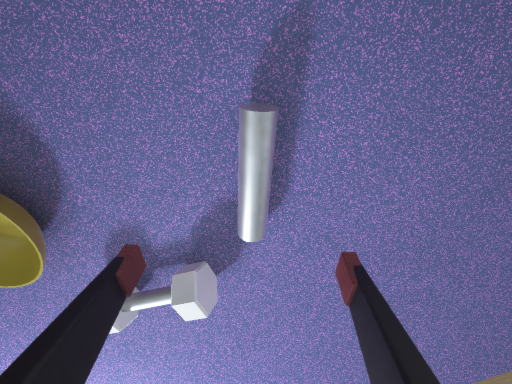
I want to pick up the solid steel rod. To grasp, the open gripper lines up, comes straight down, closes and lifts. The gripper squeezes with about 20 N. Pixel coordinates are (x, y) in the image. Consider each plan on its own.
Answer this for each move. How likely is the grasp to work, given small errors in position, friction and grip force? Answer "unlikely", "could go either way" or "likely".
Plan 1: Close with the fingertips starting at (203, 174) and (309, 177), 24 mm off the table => unlikely
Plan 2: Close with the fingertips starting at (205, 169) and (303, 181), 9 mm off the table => likely
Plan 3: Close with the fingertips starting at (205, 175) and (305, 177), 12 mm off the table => likely
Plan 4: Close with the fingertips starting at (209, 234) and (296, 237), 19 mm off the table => unlikely
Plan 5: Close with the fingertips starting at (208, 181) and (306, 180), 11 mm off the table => likely
